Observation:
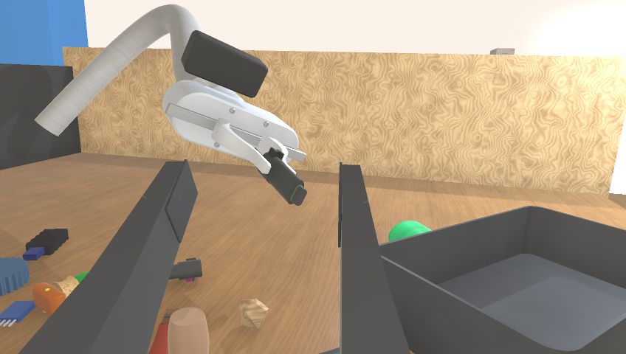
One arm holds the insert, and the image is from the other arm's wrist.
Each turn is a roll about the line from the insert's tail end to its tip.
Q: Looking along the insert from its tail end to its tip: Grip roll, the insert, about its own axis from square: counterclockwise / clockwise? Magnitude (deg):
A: 0°

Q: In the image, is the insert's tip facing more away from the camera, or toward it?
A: toward
